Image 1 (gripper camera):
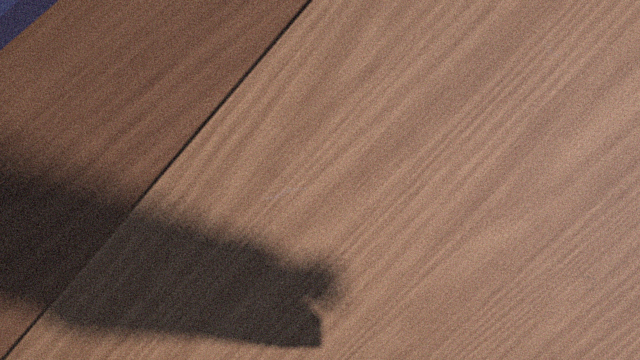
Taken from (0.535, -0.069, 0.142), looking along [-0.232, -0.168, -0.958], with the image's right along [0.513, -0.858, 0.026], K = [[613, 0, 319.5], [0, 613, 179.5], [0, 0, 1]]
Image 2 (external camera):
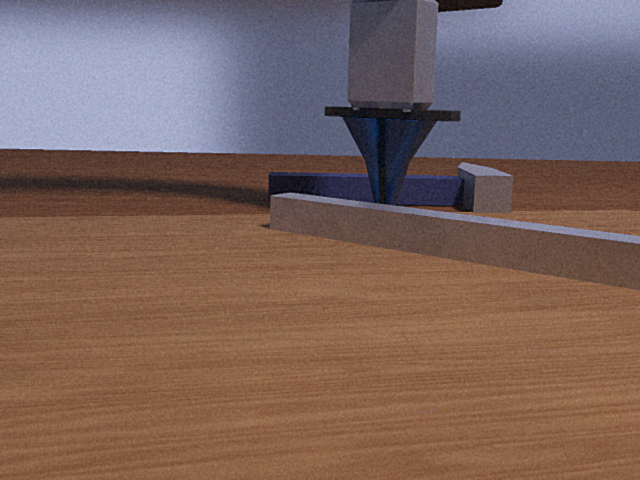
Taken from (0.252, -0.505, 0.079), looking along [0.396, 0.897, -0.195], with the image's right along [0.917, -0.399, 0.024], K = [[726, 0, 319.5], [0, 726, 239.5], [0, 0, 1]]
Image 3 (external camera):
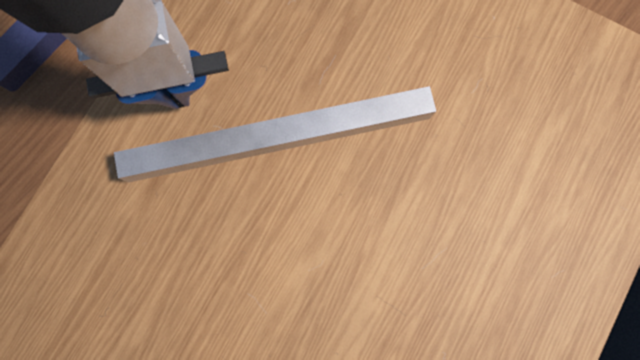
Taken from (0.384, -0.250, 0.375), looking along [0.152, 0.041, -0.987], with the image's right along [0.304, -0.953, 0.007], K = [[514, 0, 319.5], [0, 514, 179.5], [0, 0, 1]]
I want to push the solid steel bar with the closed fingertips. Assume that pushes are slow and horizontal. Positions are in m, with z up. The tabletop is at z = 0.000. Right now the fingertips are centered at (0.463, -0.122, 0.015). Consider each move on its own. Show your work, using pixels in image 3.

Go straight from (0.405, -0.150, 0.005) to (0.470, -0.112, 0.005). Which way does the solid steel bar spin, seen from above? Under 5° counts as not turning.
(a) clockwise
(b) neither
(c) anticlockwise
Center of mass: (277, 135)
Path: (192, 191) to (175, 93)
Looking along the push, its line passes 0.069 m left of the center of mass.
Pushing on the left turns it clockwise.
Answer: a

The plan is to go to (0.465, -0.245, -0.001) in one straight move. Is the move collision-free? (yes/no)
Path of the gripper's tip: (181, 101) to (342, 154)
Height above the table: 0.015 m to -0.001 m
After 0.046 m, a finger hits the solid steel bar at (235, 127).
Answer: no
